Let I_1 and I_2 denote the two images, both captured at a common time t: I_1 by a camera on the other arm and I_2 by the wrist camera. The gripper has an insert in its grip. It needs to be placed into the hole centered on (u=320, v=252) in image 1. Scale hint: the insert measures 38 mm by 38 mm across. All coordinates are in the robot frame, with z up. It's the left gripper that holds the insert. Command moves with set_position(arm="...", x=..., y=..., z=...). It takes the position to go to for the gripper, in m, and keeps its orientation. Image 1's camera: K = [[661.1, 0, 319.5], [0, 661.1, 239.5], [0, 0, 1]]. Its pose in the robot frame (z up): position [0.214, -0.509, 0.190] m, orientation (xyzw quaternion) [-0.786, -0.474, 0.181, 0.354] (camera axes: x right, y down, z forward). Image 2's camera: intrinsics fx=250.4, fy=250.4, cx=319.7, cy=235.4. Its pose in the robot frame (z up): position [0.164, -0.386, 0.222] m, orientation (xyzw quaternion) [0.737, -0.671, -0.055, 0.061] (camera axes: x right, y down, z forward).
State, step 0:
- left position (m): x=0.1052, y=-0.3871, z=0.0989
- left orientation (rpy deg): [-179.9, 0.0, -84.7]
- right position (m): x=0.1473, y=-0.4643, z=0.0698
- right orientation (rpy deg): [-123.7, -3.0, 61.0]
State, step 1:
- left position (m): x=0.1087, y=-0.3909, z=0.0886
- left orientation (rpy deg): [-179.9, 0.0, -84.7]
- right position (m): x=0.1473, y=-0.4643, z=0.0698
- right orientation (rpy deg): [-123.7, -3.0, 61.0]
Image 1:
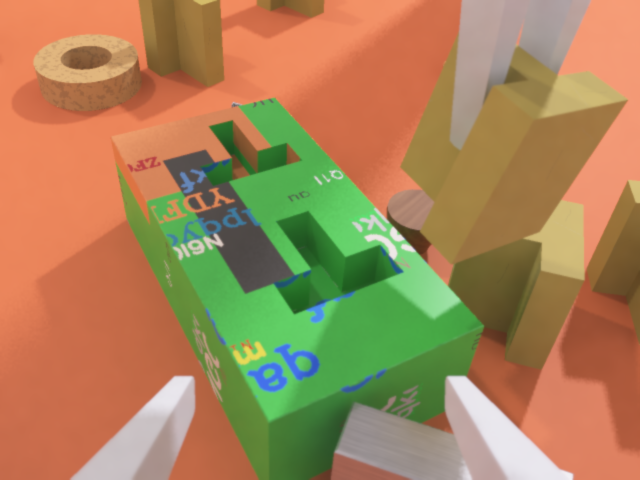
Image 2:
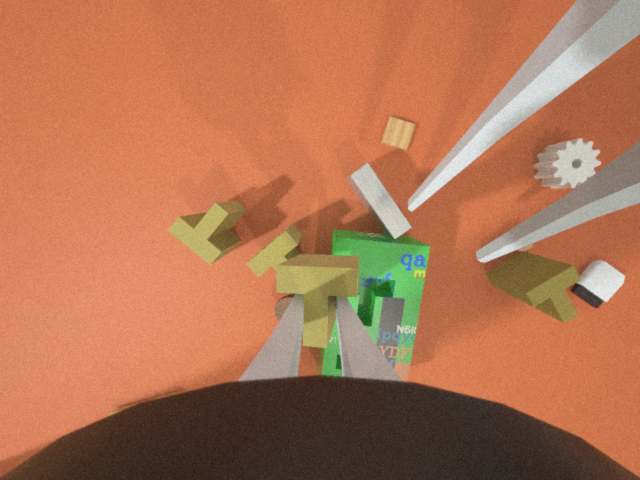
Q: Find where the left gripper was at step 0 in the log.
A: x=0.1052, y=-0.3871, z=0.0989

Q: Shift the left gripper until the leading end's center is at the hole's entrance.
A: set_position(arm="left", x=0.0878, y=-0.4226, z=0.0639)

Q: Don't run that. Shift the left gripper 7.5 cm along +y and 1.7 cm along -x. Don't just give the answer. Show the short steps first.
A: Now at x=0.1087, y=-0.3909, z=0.0886
Move by x=-0.0170, y=0.0750, z=0.0000
x: 0.1087 - 0.0170 = 0.0917
y: -0.3909 + 0.0750 = -0.3159
z: 0.0886 + 0.0000 = 0.0886
Final answer: set_position(arm="left", x=0.0917, y=-0.3159, z=0.0886)
